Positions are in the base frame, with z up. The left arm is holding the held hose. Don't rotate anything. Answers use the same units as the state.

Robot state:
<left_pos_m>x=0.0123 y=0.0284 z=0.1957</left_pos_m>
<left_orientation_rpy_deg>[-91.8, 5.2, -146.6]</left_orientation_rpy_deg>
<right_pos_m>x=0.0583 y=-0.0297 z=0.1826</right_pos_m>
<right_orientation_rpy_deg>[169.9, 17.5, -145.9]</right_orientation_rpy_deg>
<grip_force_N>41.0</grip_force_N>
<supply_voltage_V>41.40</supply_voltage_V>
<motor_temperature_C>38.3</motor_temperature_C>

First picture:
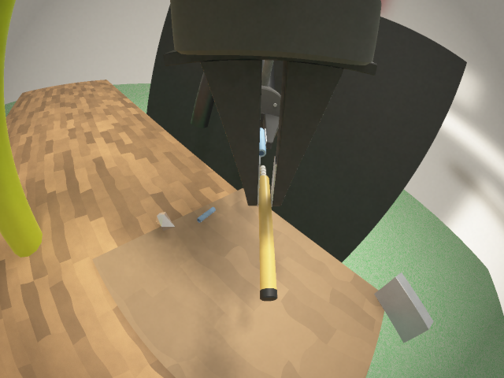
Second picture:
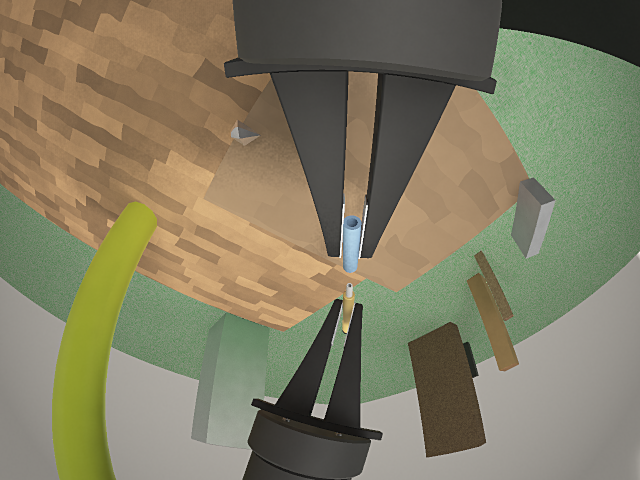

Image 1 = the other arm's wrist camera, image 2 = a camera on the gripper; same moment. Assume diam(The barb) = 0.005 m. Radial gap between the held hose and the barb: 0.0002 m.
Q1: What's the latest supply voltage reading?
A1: 41.40 V
